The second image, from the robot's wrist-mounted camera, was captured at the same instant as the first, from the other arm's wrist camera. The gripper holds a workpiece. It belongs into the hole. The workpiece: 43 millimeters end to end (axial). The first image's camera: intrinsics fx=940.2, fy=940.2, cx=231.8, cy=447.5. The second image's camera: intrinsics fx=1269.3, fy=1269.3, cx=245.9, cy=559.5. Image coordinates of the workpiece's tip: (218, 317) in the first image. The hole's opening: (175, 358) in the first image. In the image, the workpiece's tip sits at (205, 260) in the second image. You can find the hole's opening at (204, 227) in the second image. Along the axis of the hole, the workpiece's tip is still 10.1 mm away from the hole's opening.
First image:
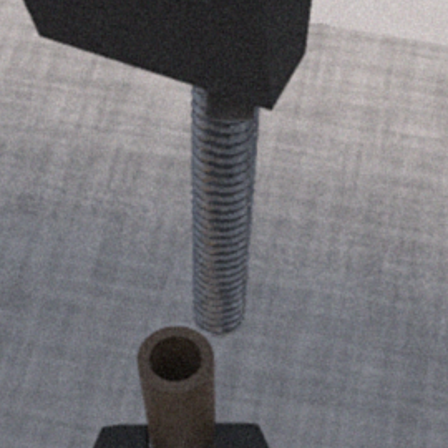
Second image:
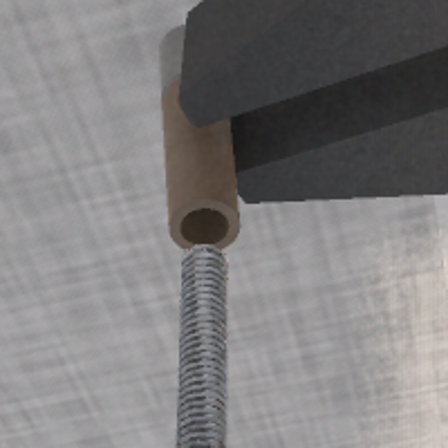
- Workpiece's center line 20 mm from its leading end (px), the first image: (224, 156)
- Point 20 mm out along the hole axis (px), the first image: (163, 237)
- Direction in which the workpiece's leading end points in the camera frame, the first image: [-0.03, 0.49, 0.87]
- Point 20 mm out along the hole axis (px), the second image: (215, 362)
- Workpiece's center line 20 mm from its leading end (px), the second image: (202, 408)
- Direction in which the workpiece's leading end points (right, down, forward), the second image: [0.00, -0.85, 0.53]
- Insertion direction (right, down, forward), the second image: [-0.07, -0.85, 0.53]
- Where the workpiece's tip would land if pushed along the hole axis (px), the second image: (199, 193)
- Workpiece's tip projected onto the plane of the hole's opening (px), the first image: (219, 372)
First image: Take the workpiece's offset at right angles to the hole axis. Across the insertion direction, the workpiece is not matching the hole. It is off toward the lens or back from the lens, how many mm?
Toward the lens, 2 mm.
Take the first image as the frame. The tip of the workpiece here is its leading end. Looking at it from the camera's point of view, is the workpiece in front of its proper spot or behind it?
front
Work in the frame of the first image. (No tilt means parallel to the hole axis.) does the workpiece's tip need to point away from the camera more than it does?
yes
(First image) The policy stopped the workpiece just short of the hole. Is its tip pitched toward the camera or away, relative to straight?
Its tip is pitched toward the camera.
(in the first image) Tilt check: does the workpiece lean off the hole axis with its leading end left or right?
Left
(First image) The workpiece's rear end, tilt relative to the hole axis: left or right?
Right
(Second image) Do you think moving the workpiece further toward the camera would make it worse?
Yes
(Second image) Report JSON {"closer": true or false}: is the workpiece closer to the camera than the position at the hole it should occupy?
{"closer": true}
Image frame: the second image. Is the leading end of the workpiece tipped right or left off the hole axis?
Right
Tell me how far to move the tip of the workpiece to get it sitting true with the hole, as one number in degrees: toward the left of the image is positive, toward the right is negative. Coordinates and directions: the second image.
3.9°
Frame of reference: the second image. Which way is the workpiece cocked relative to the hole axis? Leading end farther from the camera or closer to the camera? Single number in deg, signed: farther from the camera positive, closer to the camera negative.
0.2
